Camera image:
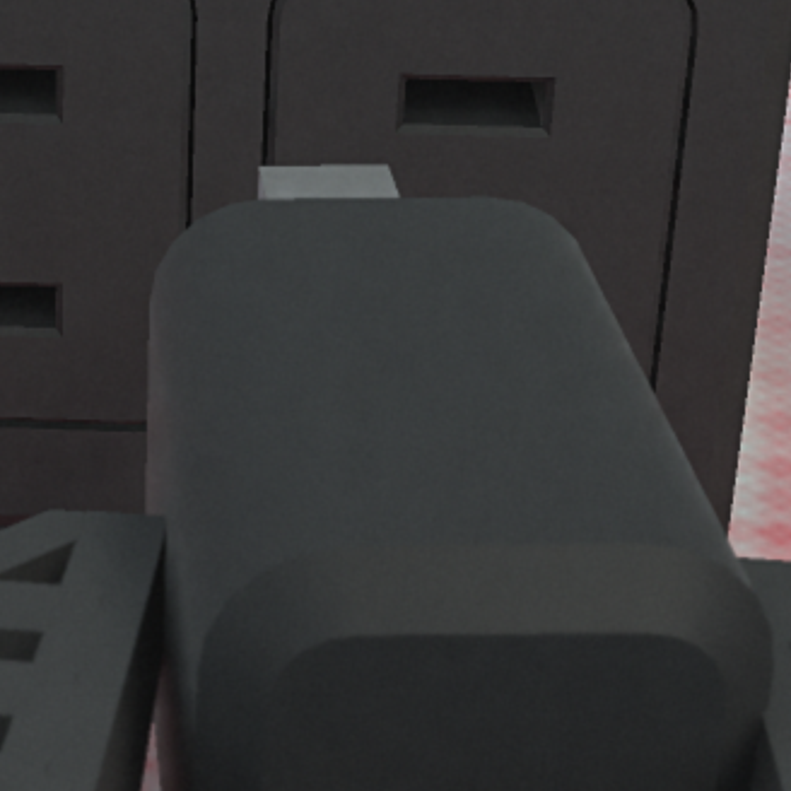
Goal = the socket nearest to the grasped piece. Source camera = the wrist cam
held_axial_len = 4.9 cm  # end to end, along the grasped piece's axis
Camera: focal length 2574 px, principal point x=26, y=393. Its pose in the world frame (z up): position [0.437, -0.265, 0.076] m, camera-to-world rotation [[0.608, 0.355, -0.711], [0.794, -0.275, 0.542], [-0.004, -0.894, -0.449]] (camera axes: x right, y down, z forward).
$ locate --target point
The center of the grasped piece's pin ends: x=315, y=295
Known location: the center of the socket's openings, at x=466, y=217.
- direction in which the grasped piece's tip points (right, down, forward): [-0.01, -0.45, 0.89]
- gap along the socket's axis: 11.6 mm
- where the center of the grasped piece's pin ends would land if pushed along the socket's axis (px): x=312, y=206
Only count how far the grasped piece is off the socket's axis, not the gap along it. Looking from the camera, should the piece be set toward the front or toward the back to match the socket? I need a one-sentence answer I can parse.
It should be set toward the back.
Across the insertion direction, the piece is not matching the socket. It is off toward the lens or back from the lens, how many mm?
Toward the lens, 1.6 mm.
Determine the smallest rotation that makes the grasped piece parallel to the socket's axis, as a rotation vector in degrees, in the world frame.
[0, 0, -5]
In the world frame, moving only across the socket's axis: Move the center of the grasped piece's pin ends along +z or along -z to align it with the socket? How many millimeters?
-z, 0.3 mm
